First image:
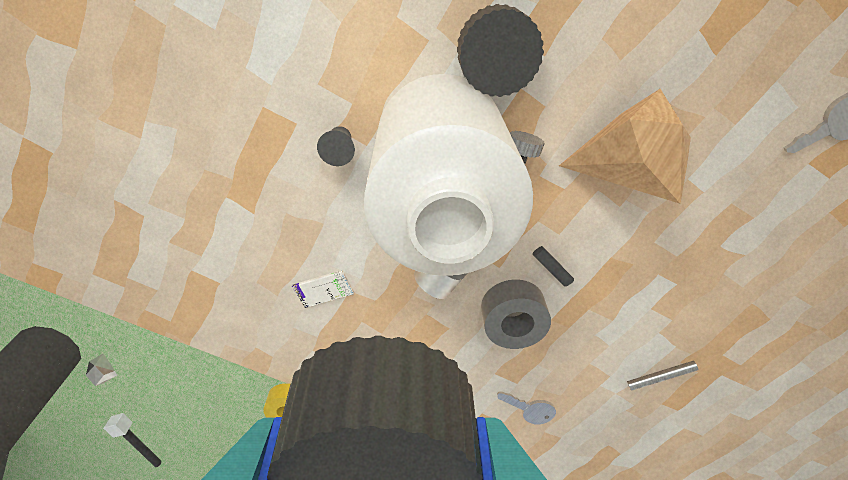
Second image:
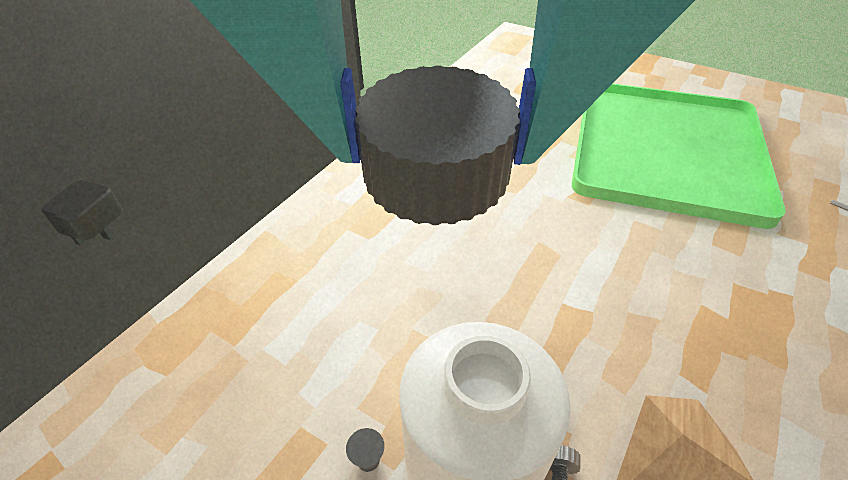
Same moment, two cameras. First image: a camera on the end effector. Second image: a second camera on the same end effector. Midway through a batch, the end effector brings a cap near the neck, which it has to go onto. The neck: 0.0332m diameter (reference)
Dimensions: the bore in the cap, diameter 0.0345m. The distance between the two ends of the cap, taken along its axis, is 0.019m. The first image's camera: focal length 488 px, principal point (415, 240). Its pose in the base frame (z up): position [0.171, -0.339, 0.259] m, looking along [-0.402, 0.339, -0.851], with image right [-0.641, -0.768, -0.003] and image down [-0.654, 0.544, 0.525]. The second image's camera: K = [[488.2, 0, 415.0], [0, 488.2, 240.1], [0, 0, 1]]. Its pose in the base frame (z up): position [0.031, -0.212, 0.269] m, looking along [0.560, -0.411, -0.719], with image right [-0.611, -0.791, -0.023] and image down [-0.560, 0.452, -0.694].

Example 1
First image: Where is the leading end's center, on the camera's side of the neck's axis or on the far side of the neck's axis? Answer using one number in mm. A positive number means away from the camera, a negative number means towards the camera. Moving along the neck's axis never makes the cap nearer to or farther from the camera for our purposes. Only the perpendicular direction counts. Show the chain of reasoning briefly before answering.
The first image: leading end at (381, 399), neck at (450, 229)
The second image: leading end at (436, 171), neck at (487, 370)
Let g be the gap along the axis, d the offset away from the first image's camera, and s the offset to the right in the first image
s ≈ -20.1 mm
In the first image it looks 34.6 mm out along the axis: 0.51 g + 0.86 d + 0.09 s = 34.6
In the second image it looks 48.4 mm out along the axis: 0.5 g - 0.84 d + 0.21 s = 48.4
Solving: g = 88.3 mm, d = -10.1 mm
Answer: -10.1
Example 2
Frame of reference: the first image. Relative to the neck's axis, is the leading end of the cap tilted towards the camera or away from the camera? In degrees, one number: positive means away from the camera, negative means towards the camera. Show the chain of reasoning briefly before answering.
If it were straight, the cap would be seen about 50° from end-on
It's seen about 54° from end-on
Its tail end leans 54 - 50 = 4° away from the camera, so its leading end points towards the camera
Answer: -4
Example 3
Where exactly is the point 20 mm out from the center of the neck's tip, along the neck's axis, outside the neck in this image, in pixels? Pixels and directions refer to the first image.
(454, 258)
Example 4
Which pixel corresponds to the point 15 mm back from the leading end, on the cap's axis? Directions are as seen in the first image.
(377, 465)
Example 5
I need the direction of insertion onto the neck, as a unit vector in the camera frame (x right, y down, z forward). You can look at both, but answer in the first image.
[0.00, -0.53, 0.85]
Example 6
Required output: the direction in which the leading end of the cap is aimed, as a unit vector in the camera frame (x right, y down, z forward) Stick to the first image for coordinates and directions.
[0.00, -0.58, 0.81]
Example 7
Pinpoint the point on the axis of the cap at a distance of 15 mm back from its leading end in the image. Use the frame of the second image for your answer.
(436, 125)
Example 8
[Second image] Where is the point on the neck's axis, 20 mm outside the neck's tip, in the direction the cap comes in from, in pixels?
(491, 342)
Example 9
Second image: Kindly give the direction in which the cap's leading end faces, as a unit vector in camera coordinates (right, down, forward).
[0.02, 0.64, 0.77]
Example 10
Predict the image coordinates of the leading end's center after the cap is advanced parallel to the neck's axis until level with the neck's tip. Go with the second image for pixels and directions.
(434, 348)
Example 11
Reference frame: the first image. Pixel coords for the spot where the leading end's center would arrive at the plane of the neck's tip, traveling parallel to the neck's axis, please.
(396, 206)
